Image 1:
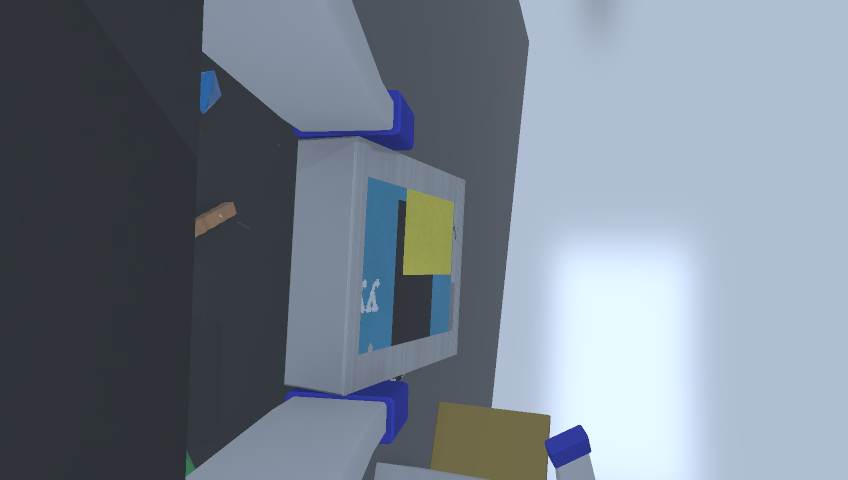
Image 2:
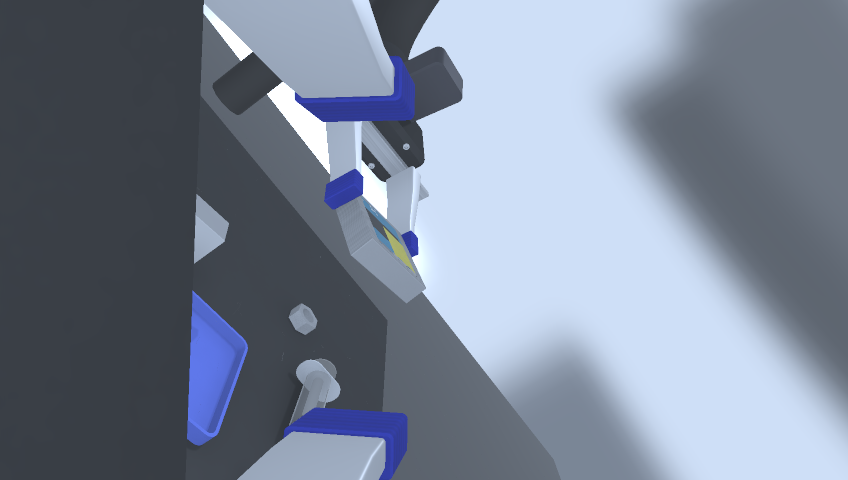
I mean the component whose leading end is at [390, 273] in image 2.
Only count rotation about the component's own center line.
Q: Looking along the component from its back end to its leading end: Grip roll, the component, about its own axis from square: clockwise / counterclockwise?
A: clockwise
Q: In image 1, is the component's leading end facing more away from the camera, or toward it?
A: away
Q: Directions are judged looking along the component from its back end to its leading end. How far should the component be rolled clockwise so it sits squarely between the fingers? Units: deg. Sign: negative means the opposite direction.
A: -1.9
